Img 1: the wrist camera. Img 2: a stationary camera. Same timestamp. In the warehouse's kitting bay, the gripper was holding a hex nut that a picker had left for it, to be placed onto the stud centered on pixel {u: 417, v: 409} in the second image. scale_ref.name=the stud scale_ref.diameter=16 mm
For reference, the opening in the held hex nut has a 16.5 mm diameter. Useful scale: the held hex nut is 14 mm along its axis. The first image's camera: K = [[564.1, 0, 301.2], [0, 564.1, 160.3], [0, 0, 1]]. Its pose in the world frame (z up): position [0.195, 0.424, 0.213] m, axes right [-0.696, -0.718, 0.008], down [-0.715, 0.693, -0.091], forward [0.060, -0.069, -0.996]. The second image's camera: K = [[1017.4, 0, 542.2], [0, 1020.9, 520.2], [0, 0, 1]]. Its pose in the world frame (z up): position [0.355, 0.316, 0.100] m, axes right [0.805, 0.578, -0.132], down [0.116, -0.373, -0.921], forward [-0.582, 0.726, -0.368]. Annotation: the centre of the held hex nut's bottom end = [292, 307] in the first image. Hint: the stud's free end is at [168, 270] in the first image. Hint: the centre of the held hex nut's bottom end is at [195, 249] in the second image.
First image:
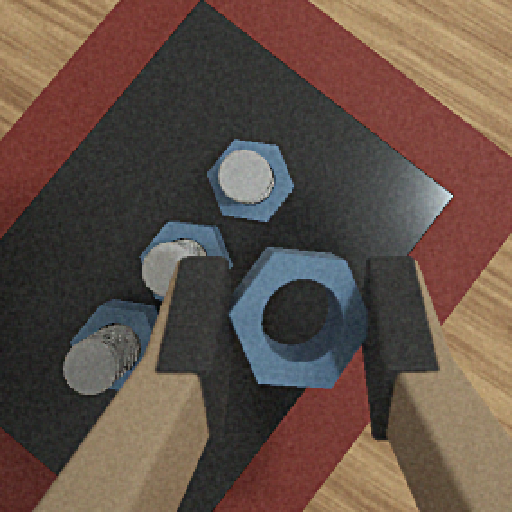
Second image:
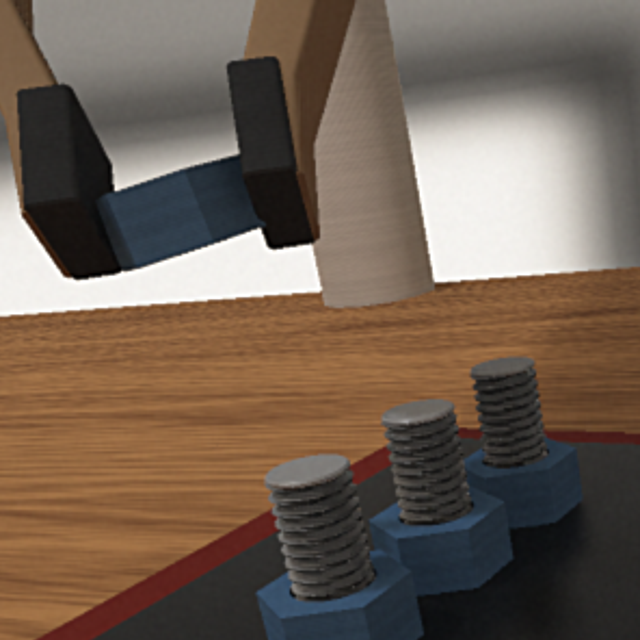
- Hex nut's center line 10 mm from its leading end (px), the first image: [299, 316]
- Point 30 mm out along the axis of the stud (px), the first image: [139, 283]
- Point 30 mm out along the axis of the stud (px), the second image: [390, 262]
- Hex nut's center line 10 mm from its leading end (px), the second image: [173, 197]
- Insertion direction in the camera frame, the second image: [0.13, 0.92, 0.37]
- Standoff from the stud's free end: 37.6 mm
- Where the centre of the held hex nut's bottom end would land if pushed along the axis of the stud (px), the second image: [241, 435]
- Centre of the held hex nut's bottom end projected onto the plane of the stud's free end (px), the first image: [293, 285]
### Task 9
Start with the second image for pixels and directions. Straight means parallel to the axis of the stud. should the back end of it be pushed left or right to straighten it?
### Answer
right
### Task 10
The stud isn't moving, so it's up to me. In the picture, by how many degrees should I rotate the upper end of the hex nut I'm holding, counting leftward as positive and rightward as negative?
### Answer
-9°
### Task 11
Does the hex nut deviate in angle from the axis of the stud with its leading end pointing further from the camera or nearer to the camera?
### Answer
Nearer
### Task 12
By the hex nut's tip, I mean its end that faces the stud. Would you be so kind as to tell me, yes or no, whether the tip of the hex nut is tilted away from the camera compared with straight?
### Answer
No
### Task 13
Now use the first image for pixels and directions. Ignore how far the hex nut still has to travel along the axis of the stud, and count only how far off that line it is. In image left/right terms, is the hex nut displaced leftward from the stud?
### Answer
No
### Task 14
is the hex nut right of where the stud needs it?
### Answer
yes
